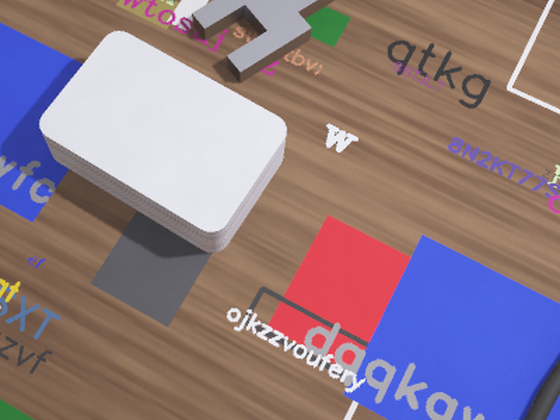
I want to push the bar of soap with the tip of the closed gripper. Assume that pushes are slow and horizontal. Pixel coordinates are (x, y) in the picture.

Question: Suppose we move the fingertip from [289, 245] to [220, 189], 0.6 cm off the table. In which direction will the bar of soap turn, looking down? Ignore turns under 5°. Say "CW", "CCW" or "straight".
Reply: straight
